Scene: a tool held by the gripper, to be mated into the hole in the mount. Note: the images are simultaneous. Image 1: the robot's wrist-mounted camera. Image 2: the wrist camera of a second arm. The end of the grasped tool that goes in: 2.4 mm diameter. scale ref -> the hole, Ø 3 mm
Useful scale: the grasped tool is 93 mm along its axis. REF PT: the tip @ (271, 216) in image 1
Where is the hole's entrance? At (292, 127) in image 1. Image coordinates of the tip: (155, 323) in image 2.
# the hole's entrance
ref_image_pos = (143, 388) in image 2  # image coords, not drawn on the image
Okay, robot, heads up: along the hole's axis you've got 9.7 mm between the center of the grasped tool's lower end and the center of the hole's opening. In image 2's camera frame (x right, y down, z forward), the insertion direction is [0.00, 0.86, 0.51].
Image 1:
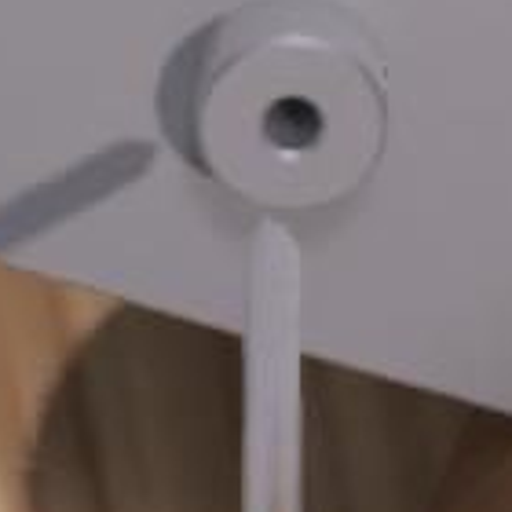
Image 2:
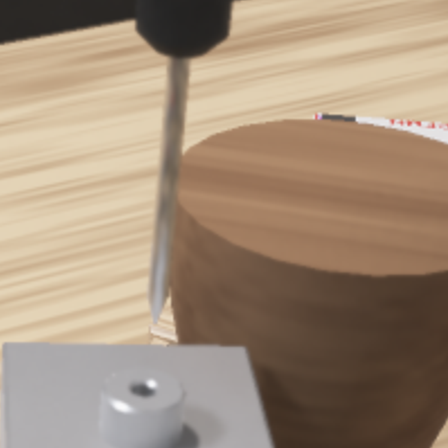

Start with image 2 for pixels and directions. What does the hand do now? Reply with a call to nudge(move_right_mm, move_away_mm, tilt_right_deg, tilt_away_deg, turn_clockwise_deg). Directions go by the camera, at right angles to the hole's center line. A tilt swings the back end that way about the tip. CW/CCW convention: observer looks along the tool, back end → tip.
nudge(-0.6, 0.9, 0, 0, 0)

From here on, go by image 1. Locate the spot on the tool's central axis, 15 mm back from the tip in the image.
(271, 376)

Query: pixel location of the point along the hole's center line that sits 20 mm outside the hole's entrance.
(295, 320)

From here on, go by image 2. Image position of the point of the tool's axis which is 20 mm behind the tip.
(169, 166)

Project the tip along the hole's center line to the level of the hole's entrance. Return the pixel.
(148, 392)

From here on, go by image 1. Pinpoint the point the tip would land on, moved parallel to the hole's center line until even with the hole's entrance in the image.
(271, 129)
